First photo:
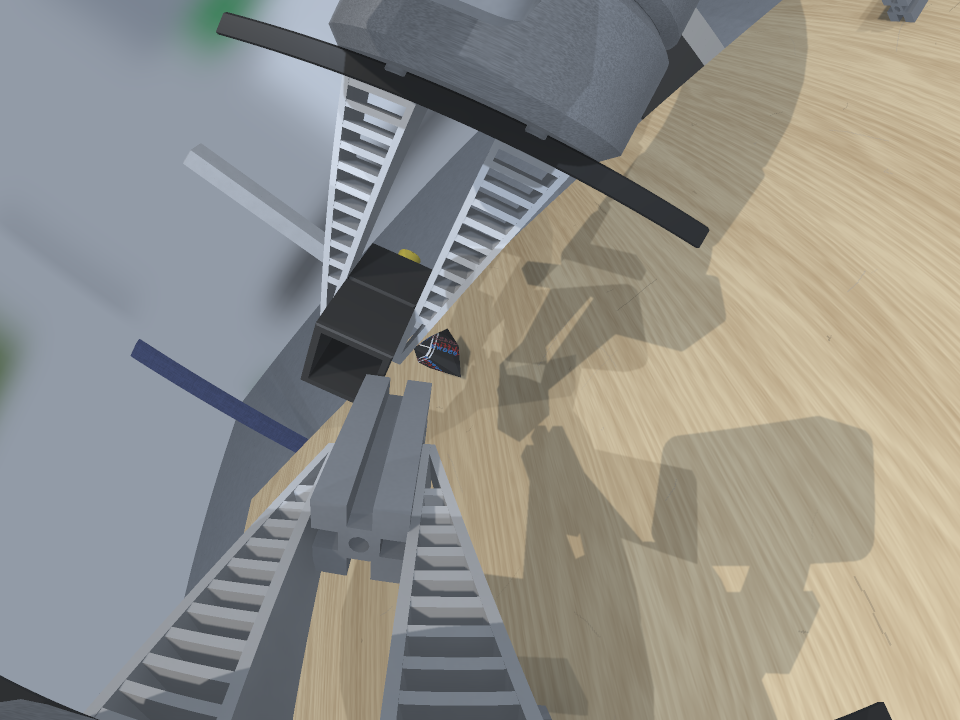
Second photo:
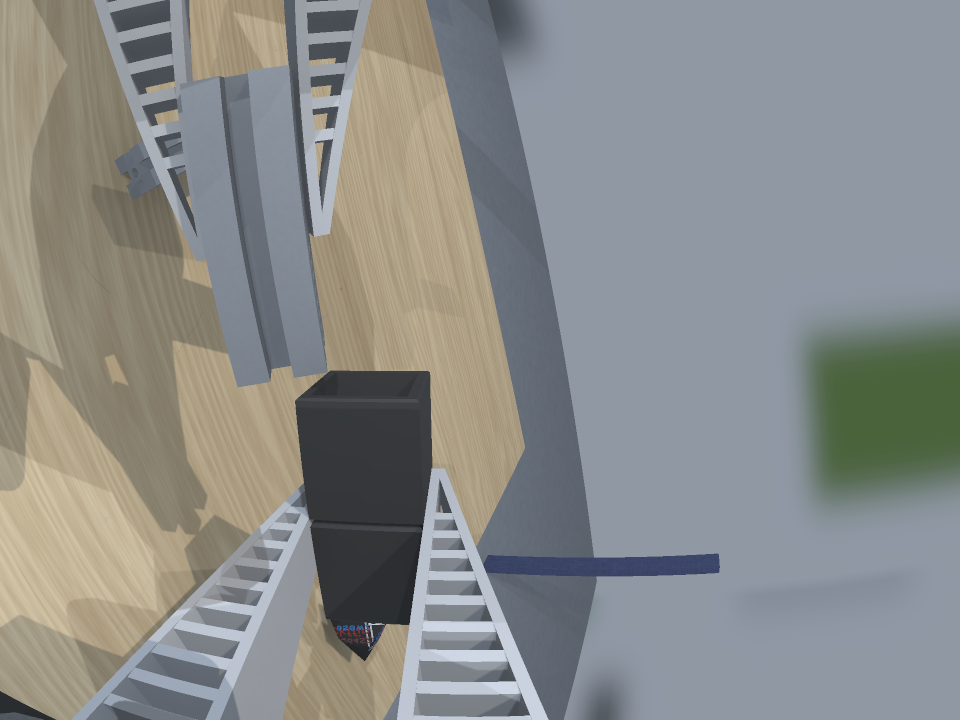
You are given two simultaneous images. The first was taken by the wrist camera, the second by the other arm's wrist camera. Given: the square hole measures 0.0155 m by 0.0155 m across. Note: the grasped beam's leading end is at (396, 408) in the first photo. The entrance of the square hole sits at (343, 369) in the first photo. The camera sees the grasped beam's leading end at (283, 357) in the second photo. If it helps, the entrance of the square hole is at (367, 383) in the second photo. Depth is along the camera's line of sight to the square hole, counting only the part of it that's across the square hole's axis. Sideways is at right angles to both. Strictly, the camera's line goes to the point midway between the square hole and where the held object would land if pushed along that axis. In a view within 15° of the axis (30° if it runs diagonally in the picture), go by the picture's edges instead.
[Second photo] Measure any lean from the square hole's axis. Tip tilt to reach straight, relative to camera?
17° toward the camera.

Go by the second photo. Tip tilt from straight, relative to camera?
17° away from the camera.

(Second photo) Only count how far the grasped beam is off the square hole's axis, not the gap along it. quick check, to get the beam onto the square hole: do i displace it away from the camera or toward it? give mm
toward the camera, 5 mm

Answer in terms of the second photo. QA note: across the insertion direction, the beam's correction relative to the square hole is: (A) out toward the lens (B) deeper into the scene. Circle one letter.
A

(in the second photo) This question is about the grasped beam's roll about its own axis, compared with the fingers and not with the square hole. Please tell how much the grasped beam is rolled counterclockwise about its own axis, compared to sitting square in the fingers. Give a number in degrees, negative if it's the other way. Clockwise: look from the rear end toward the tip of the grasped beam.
-9

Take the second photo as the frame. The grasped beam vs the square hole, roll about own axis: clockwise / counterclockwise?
Counterclockwise

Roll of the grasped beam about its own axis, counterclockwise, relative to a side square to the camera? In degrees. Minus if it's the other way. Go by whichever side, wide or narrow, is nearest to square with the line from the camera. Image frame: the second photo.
-8

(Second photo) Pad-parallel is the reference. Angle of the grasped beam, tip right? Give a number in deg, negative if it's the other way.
0
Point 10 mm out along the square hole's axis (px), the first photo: (328, 397)
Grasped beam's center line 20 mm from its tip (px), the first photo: (383, 454)
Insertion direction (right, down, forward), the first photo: [0.14, -0.60, 0.78]
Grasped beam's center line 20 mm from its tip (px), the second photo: (261, 246)
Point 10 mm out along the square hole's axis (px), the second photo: (365, 323)
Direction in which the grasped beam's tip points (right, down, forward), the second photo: [0.02, 0.87, 0.50]
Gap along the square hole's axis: 4 mm
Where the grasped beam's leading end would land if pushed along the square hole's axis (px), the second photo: (285, 382)
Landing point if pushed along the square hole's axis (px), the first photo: (401, 395)
